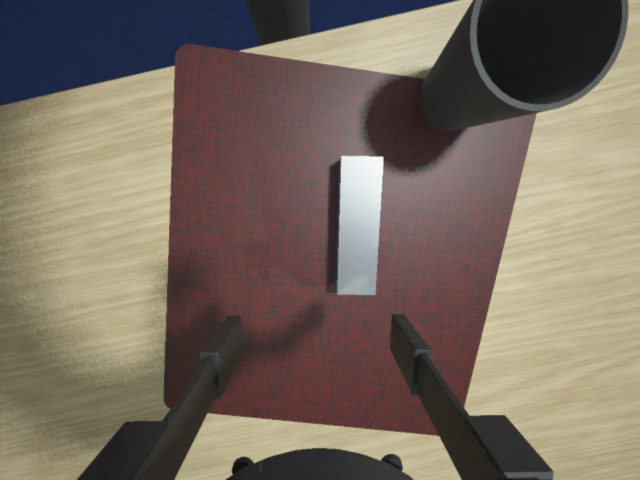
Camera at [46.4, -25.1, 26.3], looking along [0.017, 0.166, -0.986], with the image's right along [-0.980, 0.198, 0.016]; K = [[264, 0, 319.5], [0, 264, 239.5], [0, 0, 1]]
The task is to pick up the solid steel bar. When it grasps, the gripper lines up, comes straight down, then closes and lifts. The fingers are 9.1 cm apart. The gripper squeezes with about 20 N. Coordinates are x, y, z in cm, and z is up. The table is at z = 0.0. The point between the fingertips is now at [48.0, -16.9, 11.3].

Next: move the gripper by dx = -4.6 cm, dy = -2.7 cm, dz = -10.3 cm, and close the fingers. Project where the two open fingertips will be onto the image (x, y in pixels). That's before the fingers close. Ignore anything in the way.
[309, 245] and [402, 244]

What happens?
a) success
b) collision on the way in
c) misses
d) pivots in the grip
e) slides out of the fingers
a

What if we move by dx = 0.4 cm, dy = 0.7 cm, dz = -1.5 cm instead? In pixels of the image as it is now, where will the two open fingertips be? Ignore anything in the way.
[245, 333] and [380, 331]

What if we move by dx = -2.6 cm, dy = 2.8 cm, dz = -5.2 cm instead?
[298, 326] and [409, 325]
